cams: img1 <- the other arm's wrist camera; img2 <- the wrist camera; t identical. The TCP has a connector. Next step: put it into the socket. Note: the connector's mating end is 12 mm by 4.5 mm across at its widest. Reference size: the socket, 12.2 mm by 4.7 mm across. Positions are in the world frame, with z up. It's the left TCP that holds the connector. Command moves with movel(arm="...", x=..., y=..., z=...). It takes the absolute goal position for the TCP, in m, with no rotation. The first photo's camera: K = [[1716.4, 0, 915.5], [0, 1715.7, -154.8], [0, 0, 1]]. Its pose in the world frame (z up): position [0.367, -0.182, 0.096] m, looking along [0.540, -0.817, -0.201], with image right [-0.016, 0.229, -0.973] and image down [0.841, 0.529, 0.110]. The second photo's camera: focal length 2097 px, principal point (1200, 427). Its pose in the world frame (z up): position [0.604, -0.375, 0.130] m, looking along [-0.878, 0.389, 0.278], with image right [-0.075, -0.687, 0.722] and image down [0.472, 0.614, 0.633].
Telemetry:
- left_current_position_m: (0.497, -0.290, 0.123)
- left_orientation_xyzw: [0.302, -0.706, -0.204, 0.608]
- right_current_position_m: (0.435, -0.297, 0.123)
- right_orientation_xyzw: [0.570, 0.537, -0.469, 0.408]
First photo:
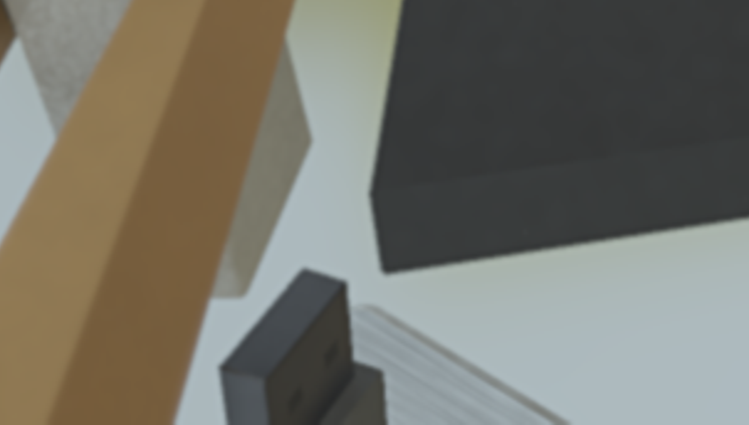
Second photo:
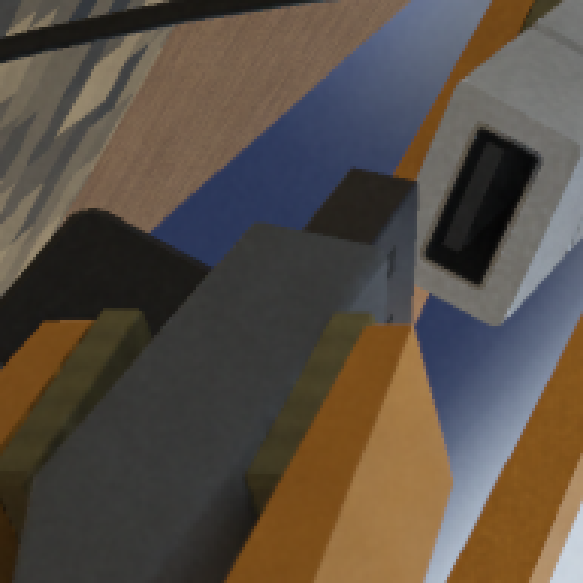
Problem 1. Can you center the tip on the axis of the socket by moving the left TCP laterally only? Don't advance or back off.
movel(arm="left", x=0.497, y=-0.289, z=0.125)
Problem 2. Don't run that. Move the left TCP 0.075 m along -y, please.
movel(arm="left", x=0.497, y=-0.365, z=0.123)
